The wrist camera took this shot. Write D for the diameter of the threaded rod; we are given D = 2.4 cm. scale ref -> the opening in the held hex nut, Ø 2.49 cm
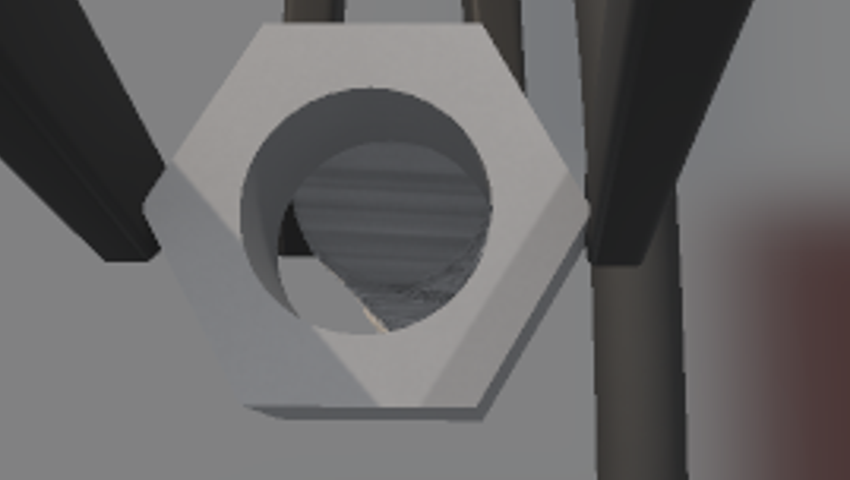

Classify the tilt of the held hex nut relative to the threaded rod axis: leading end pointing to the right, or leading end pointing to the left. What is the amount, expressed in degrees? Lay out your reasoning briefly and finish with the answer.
Leading end at [387, 247]
20 mm back along its center line: [366, 209]
If it were straight, that would be at [368, 215]
The difference has a component of 2.8 px to the left
At about 10.17 px/mm, that's 2.8 / 10.17 = 0.3 mm
Its rear end leans asin(0.3 / 20) = 1° that way, so its leading end points to the right
So: 1° right
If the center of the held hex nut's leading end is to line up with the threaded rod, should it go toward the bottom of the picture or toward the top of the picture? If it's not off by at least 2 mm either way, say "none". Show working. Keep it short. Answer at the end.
Leading end at [387, 247], threaded rod at [391, 184]
Gap along the axis ≈ 0.9 mm
Pushed straight on, it lands at [387, 248]
Its miss has a component of 64.0 px toward the bottom of the picture
Scale that way ≈ 8.63 px/mm
Offset = 64.0 / 8.63 = 7.4 mm
So: Up
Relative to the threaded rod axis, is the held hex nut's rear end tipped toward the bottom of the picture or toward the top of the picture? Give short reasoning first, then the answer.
Leading end at [387, 247]
20 mm back along its center line: [366, 209]
If it were straight, that would be at [368, 215]
The difference has a component of 6.3 px toward the top of the picture
At about 10.01 px/mm, that's 6.3 / 10.01 = 0.6 mm
Its rear end leans asin(0.6 / 20) = 2° that way, so its leading end points toward the bottom of the picture
So: Up
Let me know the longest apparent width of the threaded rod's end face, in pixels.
190
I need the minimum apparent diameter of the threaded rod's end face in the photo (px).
183
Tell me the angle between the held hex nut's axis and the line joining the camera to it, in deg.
12
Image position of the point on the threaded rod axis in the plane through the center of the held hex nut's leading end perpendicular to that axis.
[390, 183]
